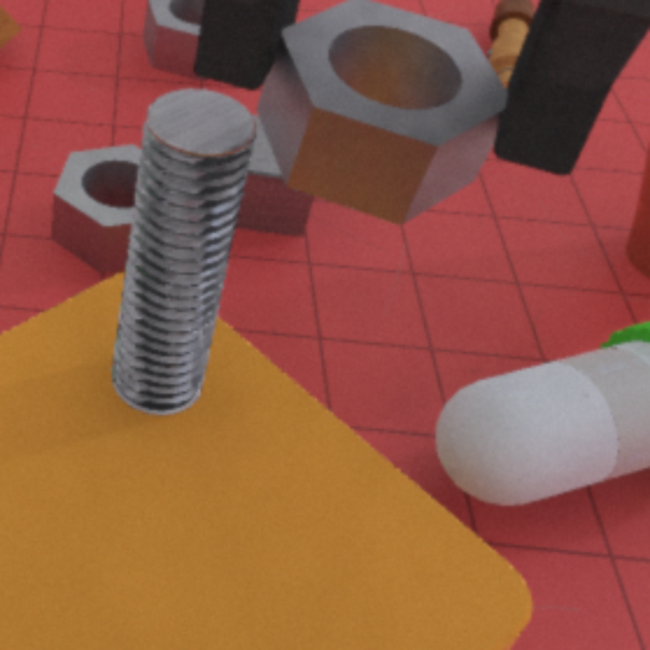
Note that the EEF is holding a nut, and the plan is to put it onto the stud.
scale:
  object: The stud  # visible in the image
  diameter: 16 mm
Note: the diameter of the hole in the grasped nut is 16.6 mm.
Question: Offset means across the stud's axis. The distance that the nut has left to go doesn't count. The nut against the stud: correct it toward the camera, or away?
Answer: away
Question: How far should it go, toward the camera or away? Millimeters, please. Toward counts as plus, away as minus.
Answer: -1.7 mm
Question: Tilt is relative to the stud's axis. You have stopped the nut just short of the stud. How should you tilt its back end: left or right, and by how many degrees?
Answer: Left, 4°
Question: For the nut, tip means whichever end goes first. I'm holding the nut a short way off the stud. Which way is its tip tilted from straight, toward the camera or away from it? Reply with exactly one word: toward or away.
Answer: away
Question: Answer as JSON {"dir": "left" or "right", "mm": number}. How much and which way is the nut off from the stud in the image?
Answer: {"dir": "right", "mm": 21.8}
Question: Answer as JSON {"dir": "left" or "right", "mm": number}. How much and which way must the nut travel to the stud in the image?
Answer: {"dir": "left", "mm": 21.8}
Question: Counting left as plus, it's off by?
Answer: -21.8 mm
